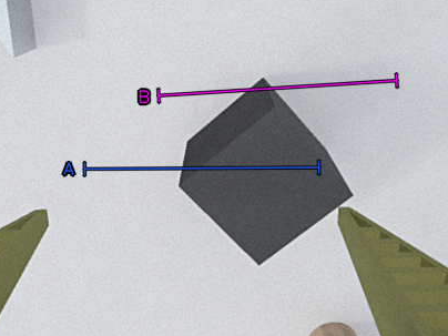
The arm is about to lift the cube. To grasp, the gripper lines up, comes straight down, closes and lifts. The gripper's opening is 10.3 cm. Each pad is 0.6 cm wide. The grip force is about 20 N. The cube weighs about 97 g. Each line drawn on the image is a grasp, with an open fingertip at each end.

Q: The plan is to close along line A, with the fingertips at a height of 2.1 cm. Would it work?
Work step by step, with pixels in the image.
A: Open fingertips: (84, 169) and (318, 167)
Way in: a finger hits the cube at (333, 188).
Answer: No.
